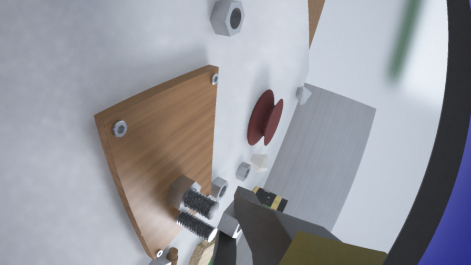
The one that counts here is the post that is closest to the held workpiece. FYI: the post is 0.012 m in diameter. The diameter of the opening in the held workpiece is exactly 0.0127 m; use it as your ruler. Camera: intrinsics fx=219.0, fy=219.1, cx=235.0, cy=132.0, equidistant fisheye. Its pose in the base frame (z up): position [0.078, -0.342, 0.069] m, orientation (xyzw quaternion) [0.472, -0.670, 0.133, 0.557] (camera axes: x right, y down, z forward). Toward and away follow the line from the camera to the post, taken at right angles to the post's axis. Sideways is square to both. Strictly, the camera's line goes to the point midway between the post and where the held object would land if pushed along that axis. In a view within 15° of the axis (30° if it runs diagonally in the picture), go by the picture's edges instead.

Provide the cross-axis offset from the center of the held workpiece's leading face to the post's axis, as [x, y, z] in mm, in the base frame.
[3.7, 3.7, 0.0]
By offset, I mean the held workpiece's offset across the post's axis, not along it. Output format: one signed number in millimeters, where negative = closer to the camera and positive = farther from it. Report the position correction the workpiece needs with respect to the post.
-4.9
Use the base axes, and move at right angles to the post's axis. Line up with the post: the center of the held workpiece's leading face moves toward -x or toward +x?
+x
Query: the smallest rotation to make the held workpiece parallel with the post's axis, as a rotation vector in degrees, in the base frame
[2, 0, 0]
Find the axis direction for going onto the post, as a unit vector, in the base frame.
[0.00, 0.00, -1.00]
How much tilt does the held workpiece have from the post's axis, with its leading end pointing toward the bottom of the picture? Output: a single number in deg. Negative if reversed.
-2
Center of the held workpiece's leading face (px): (227, 215)
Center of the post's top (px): (214, 211)
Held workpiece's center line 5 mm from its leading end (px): (234, 219)
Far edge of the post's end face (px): (216, 212)
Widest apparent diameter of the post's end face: 20 px
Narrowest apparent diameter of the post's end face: 6 px
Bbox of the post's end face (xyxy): [208, 202, 219, 220]
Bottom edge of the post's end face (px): (209, 220)
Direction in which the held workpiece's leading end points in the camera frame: [-0.85, -0.37, 0.37]
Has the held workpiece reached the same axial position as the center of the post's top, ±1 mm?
No
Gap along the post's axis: 6.6 mm
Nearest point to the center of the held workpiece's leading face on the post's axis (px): (224, 216)
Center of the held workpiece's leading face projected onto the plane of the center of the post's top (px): (217, 209)
